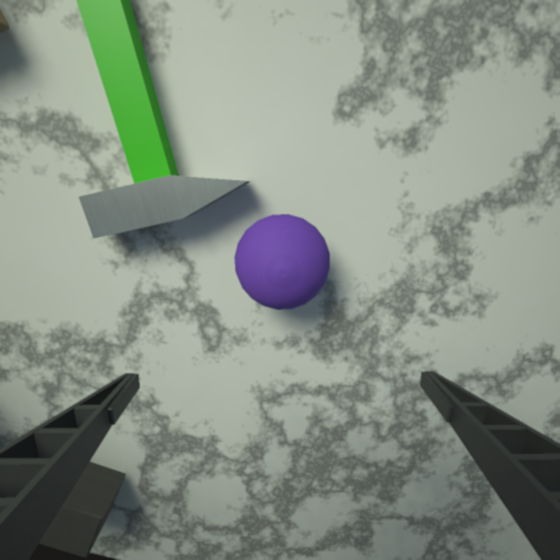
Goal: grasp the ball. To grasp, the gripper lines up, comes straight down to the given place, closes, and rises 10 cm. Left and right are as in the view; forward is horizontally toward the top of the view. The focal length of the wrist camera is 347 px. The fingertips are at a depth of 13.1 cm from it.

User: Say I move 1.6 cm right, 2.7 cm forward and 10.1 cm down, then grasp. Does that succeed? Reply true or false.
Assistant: true

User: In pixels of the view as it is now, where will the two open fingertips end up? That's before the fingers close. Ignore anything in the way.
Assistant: [220, 258] and [385, 258]

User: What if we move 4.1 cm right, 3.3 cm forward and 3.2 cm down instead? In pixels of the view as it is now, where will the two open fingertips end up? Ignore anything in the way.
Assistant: [252, 273] and [490, 273]

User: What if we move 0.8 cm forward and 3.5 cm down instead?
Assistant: [166, 326] and [392, 325]
